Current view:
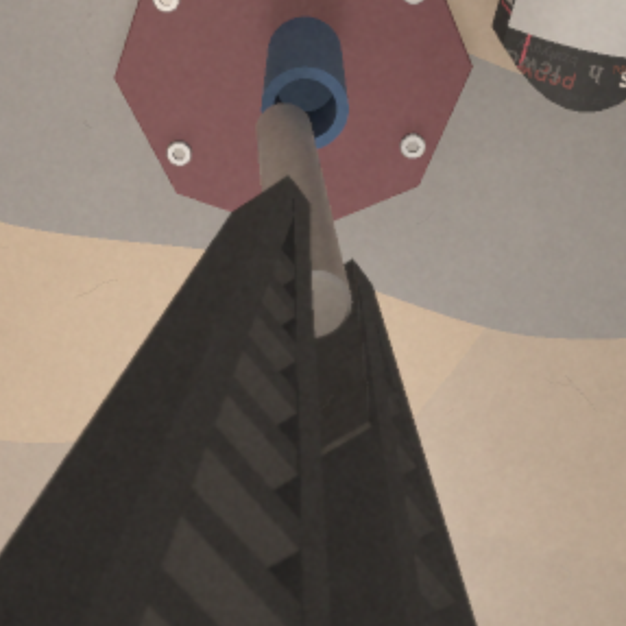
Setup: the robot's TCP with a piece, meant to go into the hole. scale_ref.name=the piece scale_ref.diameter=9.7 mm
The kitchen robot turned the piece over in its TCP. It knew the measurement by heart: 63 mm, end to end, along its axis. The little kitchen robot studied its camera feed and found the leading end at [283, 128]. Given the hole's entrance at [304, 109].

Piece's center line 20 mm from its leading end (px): [290, 172]
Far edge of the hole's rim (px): [304, 139]
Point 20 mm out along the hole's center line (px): [305, 148]
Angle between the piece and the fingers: 4°
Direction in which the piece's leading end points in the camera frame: [-0.07, -0.42, 0.90]
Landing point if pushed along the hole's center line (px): [283, 122]
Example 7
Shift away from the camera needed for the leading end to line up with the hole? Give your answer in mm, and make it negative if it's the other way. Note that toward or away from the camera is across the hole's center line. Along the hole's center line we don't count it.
-2.6
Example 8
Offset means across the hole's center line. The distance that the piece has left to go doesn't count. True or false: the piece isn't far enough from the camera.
False
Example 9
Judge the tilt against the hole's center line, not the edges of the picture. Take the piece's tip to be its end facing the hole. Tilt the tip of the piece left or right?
Right
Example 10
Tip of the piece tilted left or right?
Left
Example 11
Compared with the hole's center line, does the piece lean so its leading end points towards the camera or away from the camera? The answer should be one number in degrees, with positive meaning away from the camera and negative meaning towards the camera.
-1
